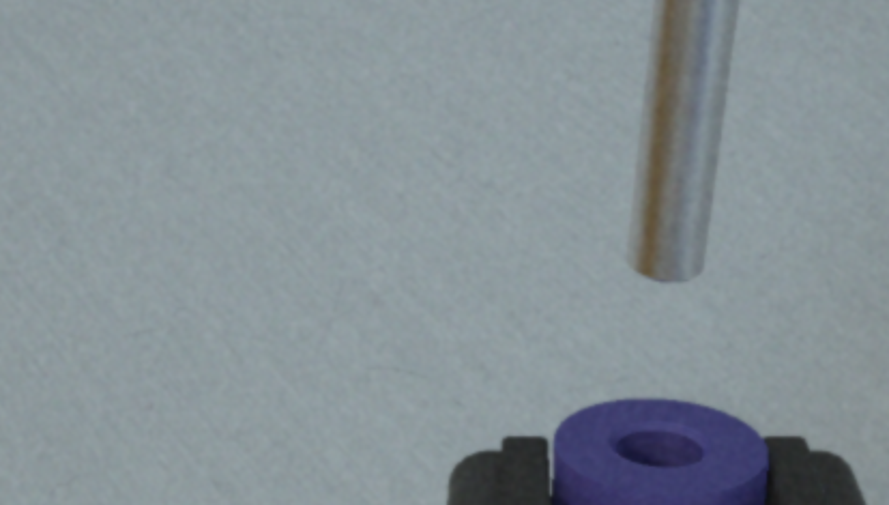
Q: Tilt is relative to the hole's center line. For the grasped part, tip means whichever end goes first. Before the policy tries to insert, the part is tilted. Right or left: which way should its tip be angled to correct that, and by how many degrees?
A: Right, 4 degrees

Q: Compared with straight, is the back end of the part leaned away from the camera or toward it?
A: Toward the camera

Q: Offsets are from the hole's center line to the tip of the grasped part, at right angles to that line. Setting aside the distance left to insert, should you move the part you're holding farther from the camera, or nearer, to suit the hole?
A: Farther
